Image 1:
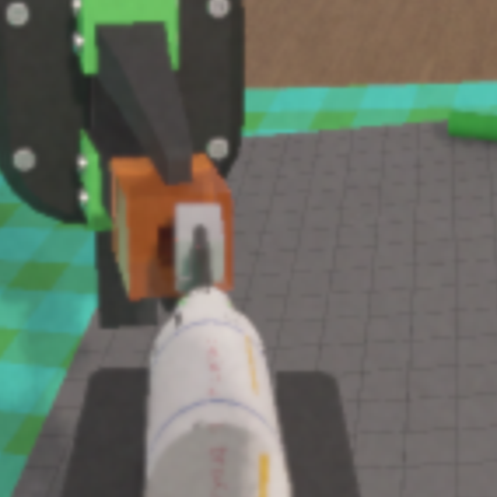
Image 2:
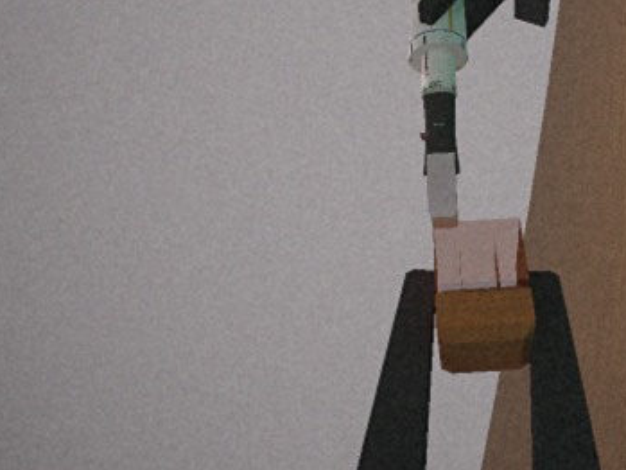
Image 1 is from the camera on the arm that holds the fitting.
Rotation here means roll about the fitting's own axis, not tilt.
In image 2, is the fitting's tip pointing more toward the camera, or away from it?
Toward
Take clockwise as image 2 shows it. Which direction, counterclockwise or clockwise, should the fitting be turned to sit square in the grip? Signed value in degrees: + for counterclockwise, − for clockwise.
0
